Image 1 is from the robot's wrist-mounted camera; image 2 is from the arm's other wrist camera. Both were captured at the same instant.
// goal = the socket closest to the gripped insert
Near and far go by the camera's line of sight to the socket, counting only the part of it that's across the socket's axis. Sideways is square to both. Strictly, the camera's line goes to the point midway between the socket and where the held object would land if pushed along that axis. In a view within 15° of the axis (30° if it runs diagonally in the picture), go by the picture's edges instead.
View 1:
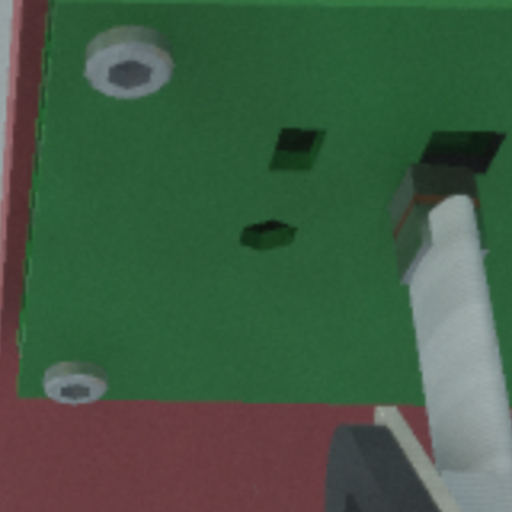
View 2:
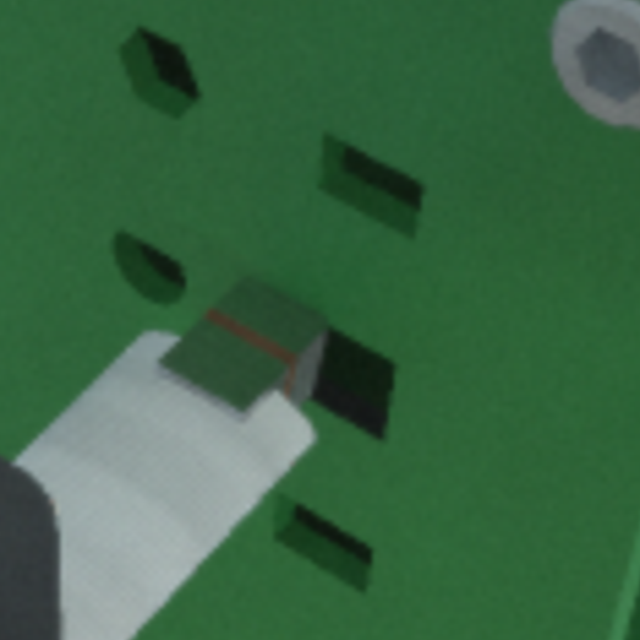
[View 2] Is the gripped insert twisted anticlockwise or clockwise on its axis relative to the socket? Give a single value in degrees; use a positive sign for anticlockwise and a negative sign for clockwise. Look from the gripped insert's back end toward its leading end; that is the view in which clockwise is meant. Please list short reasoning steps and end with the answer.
Across its leading end, its midline runs from [247, 308] to [321, 349]
Matched to the socket, that would run from [246, 310] to [322, 347]
So it's rolled about 5° clockwise
Answer: -5
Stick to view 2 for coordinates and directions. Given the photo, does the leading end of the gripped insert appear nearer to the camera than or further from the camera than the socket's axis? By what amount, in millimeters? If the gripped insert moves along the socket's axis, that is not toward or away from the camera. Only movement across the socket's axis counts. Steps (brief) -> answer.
View 2: leading end at [284, 328], socket at [344, 377]
View 1: leading end at [429, 182], socket at [459, 153]
Let g be the gap along the axis, d the offset away from view 2's camera, and s the offset downward in view 2
s ≈ -3.8 mm
In view 2 it looks 0.6 mm out along the axis: 0.8 g + 0.61 d + 0.01 s = 0.6
In view 1 it looks -2.6 mm across the axis (right is positive): 0.65 d + 0.76 s = -2.6
Solving: g = 0.5 mm, d = 0.4 mm
Answer: Further, 0.4 mm
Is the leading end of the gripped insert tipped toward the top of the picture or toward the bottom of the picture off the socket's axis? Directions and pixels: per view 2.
Up
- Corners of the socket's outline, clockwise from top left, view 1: [433, 130], [508, 132], [485, 174], [413, 172]
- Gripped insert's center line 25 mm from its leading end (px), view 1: [474, 457]
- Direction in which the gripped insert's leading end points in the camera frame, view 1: [0.03, -0.85, 0.52]
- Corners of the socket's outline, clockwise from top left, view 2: [303, 310], [396, 363], [384, 443], [294, 390]
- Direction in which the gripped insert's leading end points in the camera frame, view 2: [0.60, -0.62, 0.50]
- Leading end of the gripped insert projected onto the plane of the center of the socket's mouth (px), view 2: [288, 324]
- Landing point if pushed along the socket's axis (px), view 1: [429, 178]
